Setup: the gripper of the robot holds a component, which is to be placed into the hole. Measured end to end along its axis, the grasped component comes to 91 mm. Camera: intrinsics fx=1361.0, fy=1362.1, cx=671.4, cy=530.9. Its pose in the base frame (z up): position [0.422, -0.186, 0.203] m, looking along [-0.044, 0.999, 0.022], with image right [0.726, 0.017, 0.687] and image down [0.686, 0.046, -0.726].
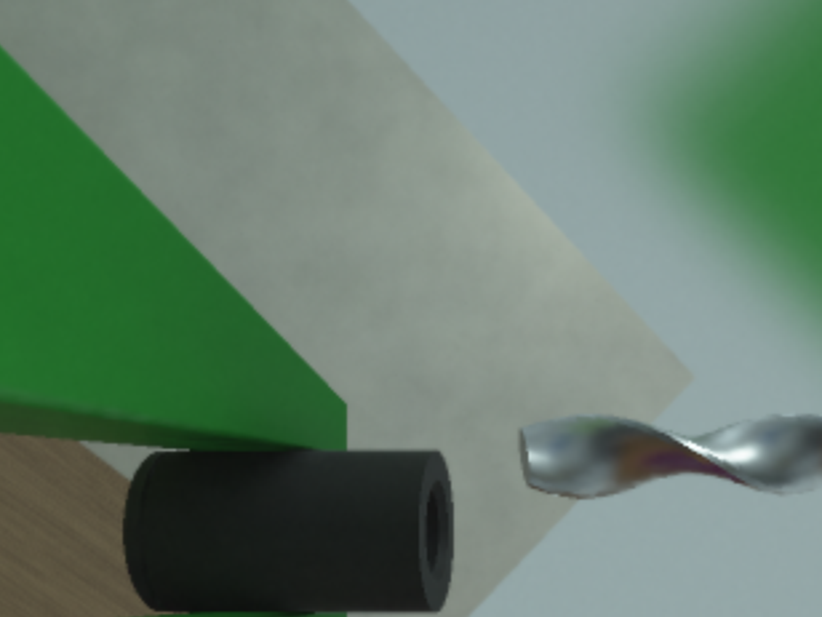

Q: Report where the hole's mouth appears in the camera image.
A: [437, 531]
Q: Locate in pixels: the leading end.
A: [524, 457]
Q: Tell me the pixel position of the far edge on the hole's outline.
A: [446, 530]
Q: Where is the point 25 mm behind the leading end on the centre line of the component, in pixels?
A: [793, 454]
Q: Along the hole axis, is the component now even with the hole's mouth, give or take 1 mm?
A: No
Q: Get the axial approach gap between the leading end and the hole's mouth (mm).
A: 8.2 mm
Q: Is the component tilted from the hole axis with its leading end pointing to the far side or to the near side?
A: Near side
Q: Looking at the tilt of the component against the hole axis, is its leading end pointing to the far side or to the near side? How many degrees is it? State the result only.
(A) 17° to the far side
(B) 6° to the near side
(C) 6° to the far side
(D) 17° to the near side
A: D
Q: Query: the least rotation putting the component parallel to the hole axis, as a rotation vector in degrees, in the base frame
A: [12, 2, -12]
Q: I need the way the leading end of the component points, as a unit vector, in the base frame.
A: [-0.67, -0.27, -0.69]
